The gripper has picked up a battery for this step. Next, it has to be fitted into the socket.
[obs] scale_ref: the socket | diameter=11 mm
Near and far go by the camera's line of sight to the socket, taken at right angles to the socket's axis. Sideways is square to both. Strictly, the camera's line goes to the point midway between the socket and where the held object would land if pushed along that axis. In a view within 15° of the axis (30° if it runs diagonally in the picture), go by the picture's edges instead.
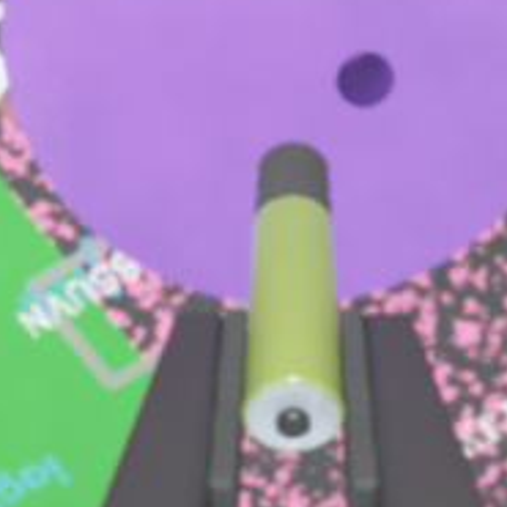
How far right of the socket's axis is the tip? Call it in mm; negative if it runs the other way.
-16.3
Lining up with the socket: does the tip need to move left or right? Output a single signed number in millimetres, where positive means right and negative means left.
16.3
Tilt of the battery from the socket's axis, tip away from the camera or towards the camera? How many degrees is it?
towards, 8.6 degrees
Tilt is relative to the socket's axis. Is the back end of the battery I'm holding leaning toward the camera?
No.
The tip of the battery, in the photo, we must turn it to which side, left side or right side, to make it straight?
left
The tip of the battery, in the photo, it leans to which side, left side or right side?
right
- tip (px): (293, 170)
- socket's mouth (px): (365, 80)
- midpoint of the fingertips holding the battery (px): (293, 341)
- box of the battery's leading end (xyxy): [259, 141, 327, 198]
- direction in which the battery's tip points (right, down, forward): [0.00, -0.45, 0.89]
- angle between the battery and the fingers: 0.0 degrees
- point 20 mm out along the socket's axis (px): (385, 117)
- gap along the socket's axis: 33.3 mm
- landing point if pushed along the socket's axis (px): (277, 97)
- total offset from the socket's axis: 16.5 mm
